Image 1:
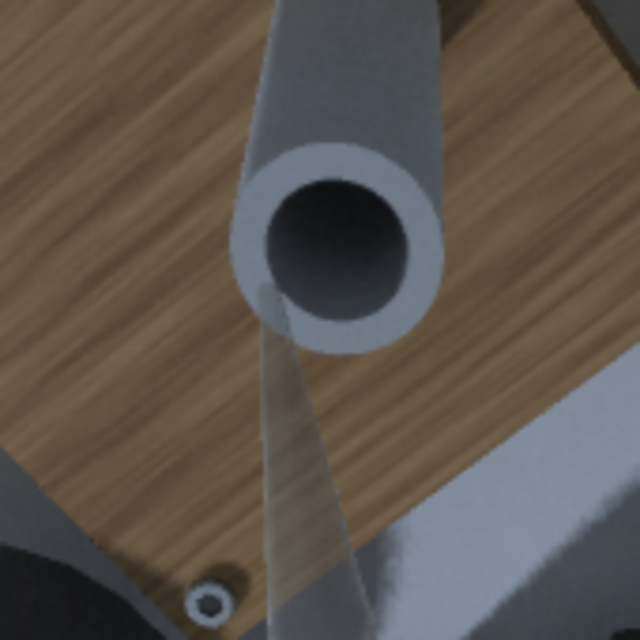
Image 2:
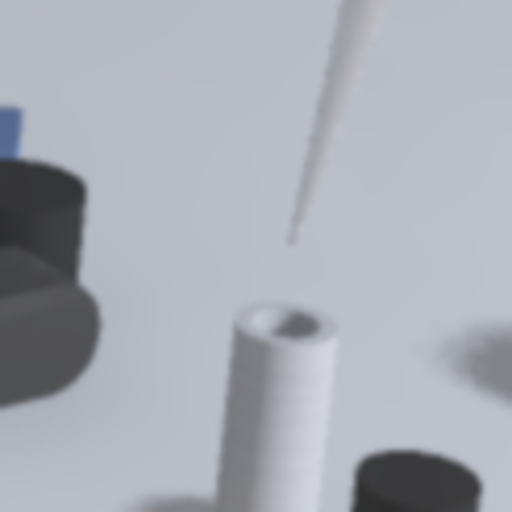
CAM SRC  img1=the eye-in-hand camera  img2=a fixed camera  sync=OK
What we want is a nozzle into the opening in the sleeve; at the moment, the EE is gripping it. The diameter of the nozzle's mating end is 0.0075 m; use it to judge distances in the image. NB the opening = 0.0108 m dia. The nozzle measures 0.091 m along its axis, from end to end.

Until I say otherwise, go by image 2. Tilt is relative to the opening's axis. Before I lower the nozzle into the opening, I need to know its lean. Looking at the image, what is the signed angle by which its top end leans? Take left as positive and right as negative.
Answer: -10°
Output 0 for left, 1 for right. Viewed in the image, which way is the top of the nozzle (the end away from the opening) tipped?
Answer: 1
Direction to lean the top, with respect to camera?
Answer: Toward the camera.
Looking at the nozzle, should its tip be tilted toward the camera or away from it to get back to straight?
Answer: away
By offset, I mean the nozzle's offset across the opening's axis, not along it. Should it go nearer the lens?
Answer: No
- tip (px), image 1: (268, 291)
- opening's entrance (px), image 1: (337, 251)
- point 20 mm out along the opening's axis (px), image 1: (329, 347)
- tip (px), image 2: (292, 242)
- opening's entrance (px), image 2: (286, 323)
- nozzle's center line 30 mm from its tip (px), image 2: (348, 55)
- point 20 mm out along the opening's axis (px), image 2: (299, 203)
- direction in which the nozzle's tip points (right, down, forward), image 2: [-0.28, 0.96, 0.06]
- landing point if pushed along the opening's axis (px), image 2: (281, 335)
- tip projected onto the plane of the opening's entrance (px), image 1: (279, 220)
